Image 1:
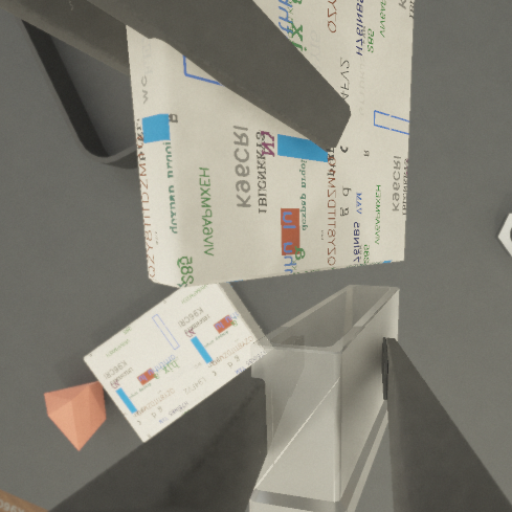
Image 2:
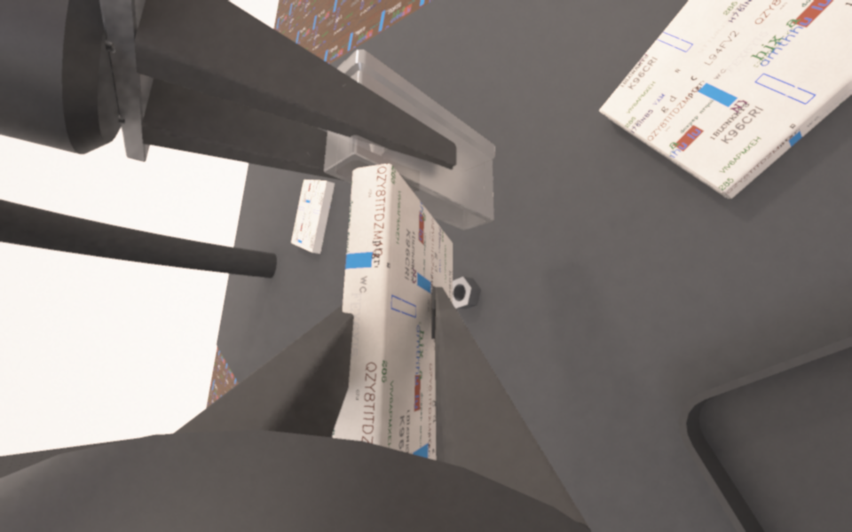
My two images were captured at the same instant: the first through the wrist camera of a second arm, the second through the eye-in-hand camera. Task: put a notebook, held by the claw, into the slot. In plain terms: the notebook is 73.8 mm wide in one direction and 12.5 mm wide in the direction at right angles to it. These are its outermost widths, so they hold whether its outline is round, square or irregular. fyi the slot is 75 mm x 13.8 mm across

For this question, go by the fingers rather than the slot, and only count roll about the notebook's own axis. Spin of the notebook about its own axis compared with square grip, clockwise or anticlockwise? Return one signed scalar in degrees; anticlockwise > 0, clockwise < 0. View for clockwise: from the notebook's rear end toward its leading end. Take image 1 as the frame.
+17

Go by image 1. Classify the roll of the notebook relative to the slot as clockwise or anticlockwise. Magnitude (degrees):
clockwise, 27 degrees

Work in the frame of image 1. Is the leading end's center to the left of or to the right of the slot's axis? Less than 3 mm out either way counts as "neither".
left

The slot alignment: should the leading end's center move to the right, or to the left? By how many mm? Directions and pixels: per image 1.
right, 11 mm

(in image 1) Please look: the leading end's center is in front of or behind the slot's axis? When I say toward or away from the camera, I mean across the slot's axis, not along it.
in front

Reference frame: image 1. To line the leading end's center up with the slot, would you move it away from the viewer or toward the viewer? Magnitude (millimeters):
away, 8 mm
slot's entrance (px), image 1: [346, 307]
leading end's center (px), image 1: [304, 268]
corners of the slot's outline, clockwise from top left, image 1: [265, 342], [354, 285], [391, 287], [330, 347]
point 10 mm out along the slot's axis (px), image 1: [346, 271]
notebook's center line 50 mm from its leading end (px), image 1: [301, 50]
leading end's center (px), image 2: [414, 214]
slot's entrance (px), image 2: [420, 200]
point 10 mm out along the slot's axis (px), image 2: [420, 222]
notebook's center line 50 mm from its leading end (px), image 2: [410, 352]
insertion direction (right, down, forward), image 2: [0.02, -0.97, 0.25]
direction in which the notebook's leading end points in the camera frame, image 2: [0.02, -0.97, 0.25]
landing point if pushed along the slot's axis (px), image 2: [415, 184]
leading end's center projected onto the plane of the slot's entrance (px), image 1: [304, 314]

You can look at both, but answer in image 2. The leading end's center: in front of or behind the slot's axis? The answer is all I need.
in front

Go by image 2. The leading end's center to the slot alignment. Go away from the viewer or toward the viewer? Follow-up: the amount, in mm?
away, 14 mm
